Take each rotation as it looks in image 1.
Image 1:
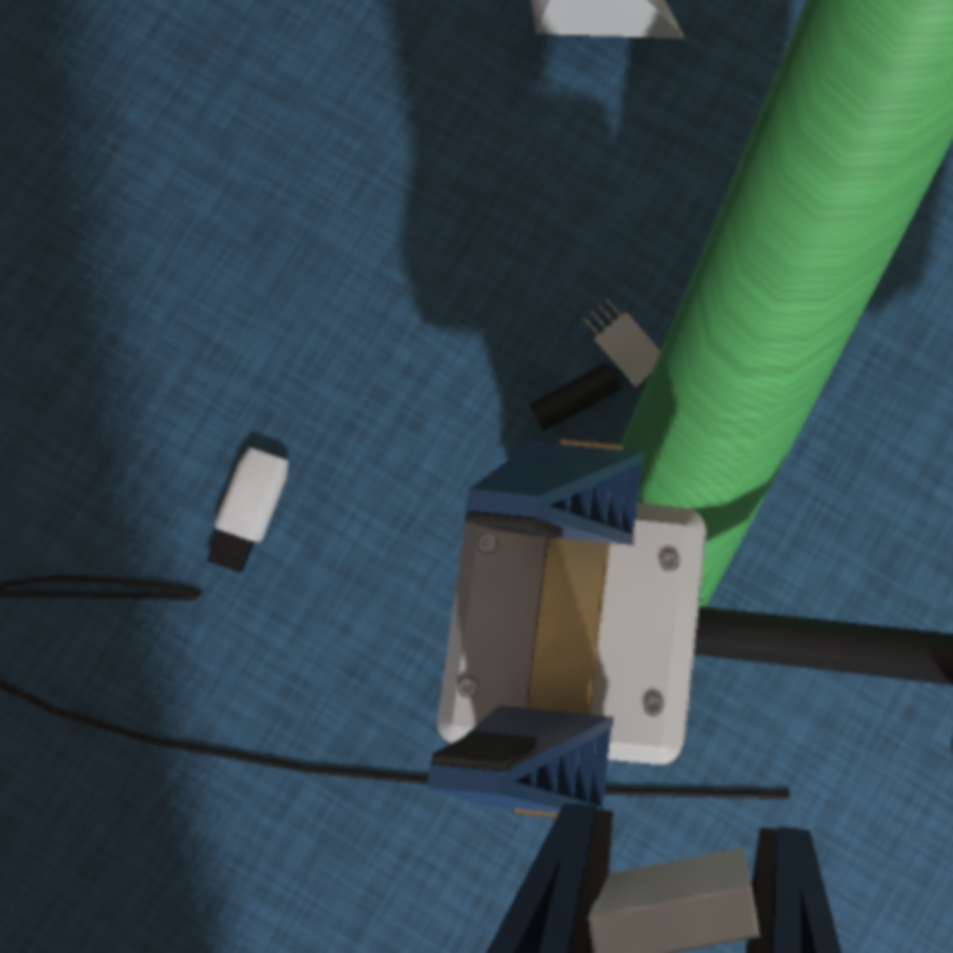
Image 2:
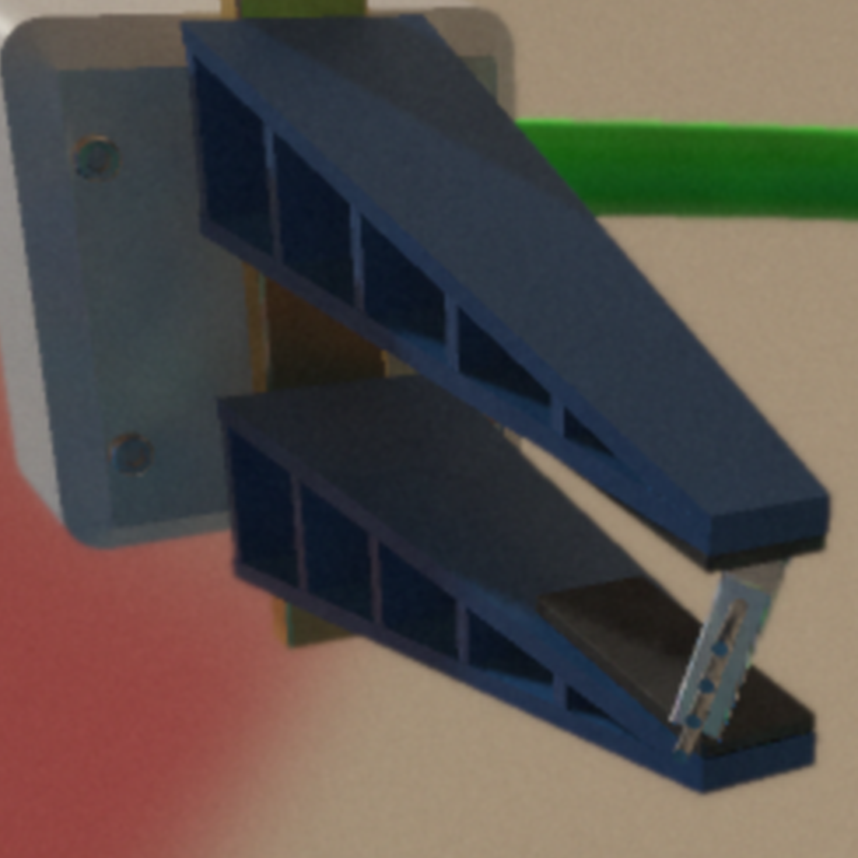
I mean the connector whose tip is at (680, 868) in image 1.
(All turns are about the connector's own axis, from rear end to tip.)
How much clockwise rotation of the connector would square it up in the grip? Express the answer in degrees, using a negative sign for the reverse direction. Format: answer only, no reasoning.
16
